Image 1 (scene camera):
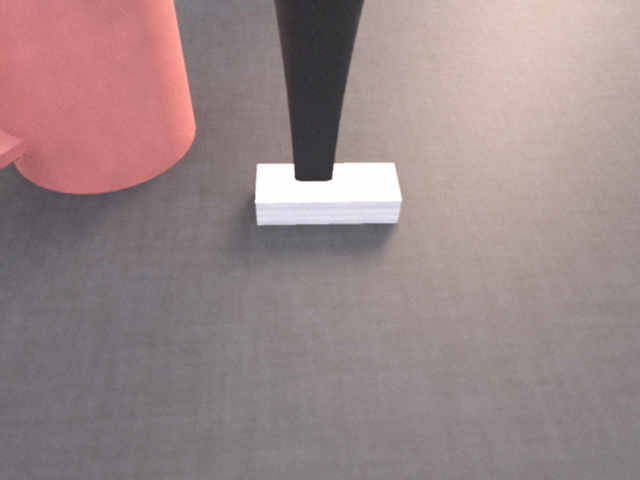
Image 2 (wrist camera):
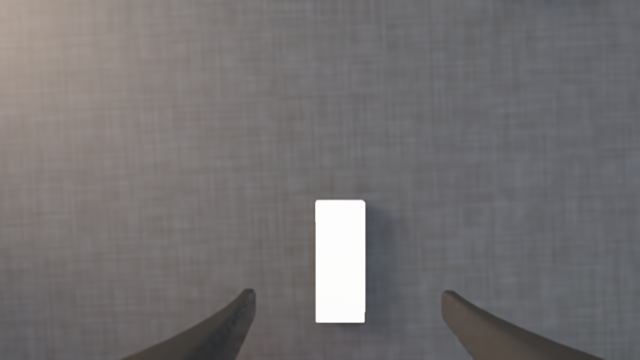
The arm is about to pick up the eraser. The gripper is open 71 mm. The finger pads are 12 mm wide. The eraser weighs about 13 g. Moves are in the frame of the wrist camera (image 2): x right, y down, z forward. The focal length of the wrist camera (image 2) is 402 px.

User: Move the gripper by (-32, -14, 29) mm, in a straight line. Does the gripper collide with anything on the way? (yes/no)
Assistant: no

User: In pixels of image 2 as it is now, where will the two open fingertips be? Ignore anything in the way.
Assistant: (195, 253) and (352, 254)

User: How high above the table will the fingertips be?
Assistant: 20 mm

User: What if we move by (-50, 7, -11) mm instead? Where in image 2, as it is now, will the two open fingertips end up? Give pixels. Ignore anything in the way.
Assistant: (110, 332) and (309, 334)

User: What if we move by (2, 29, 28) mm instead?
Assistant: (269, 346) and (426, 348)

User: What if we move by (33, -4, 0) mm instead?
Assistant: (342, 293) and (528, 295)

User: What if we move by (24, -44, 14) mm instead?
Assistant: (317, 187) and (488, 188)

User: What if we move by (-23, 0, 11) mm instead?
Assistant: (203, 295) and (376, 296)

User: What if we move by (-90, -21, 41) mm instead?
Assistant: (83, 233) and (229, 234)
